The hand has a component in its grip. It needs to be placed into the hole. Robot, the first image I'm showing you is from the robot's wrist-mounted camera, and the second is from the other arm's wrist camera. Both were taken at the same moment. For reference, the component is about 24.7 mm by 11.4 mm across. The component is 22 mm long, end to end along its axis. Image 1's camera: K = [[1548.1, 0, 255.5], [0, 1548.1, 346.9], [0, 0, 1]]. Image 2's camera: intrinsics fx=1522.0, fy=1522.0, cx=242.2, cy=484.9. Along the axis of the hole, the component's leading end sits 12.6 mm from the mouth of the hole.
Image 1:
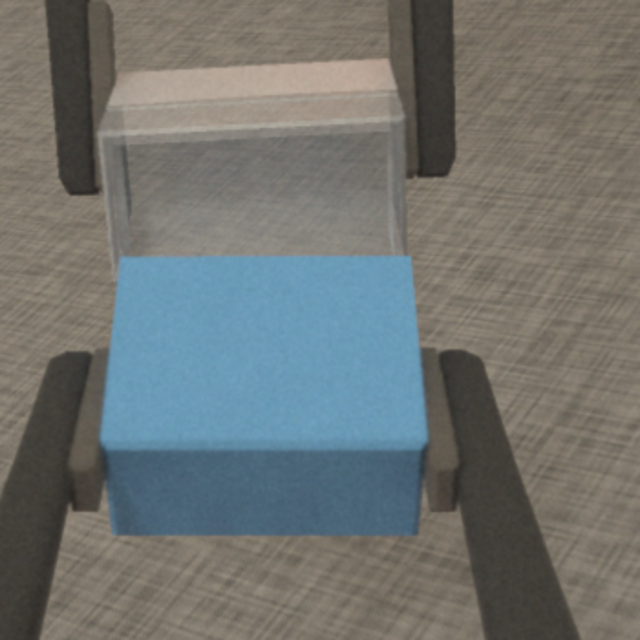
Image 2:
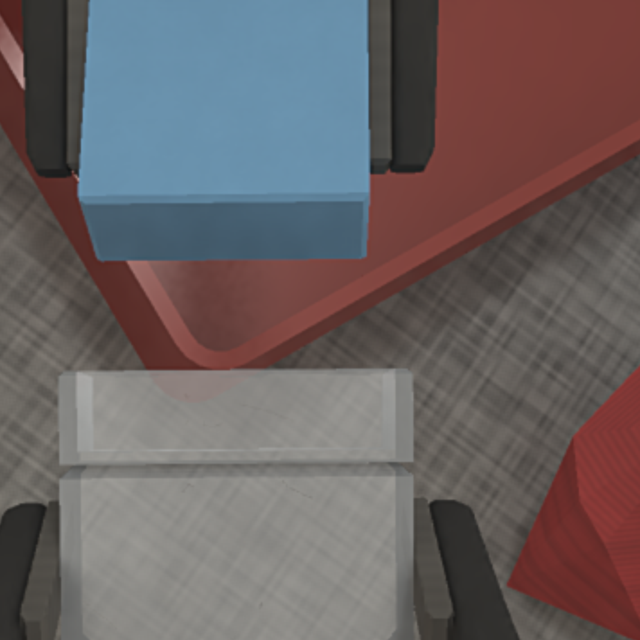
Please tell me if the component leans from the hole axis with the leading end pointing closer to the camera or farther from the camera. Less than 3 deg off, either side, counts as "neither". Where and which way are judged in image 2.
Closer

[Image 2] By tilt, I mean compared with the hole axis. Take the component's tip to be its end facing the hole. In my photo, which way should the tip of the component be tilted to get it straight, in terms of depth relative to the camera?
Away from the camera

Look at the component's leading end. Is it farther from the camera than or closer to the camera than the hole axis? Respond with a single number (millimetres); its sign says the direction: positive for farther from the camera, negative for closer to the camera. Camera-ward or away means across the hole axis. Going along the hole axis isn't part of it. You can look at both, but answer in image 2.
4.9

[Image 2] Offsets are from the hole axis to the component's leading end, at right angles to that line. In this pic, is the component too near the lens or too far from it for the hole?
Too far

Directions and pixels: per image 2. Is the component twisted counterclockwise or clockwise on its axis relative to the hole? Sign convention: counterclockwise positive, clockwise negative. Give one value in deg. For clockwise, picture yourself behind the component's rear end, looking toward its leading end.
-3

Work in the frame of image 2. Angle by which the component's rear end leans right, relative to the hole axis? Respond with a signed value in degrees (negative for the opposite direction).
2

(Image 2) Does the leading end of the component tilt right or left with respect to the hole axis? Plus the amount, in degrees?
Left, 2 deg

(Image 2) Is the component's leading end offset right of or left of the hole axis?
Left

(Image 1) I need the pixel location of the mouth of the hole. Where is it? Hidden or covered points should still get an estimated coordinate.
(255, 202)

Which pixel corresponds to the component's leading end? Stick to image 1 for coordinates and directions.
(265, 301)

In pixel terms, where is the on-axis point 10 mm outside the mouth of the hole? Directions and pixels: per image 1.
(254, 238)

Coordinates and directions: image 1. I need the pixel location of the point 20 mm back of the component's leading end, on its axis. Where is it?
(264, 475)

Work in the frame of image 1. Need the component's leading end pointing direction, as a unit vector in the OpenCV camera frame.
[0.01, -0.71, 0.71]

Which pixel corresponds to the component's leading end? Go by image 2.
(227, 232)

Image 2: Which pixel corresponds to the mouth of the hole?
(236, 373)

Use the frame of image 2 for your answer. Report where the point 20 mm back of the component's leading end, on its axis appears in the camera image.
(231, 38)

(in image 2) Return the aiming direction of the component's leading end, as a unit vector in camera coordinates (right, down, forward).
[-0.02, 0.94, -0.33]

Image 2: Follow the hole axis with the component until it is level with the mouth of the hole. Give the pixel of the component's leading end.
(228, 375)

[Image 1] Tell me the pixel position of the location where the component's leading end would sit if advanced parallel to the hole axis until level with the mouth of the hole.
(266, 251)
